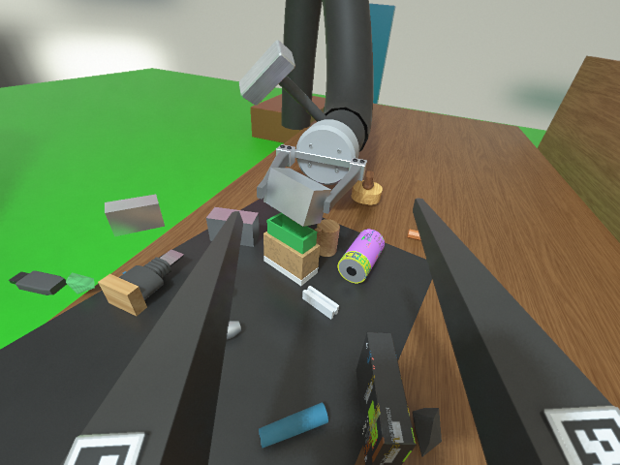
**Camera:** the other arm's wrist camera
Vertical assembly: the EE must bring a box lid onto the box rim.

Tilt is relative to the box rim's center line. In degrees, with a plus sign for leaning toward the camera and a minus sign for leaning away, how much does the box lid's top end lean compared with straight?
-11°
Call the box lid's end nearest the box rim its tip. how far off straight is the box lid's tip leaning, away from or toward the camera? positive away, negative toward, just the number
-11°
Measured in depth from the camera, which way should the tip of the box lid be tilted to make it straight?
Away from the camera
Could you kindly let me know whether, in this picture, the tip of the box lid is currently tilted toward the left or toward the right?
The tip is tilted toward the left.
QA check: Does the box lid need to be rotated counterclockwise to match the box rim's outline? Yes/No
Yes
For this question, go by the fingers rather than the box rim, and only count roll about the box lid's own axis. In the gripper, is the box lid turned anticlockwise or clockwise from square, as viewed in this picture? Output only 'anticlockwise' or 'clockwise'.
clockwise
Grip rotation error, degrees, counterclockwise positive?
-25°
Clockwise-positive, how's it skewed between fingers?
+25°
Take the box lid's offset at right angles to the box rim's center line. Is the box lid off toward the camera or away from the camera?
toward the camera
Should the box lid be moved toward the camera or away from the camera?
away from the camera
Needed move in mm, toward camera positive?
-8.4 mm
